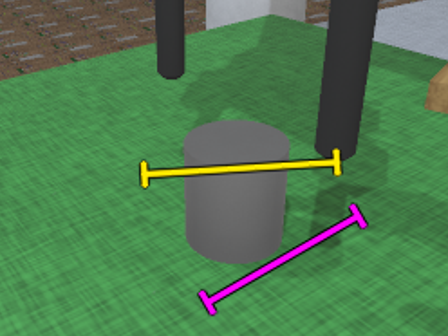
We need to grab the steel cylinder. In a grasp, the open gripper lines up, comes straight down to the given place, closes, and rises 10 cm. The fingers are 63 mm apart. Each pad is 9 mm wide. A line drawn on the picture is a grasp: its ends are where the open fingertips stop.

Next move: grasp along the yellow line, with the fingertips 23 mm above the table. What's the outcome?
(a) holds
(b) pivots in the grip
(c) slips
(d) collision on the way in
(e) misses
a
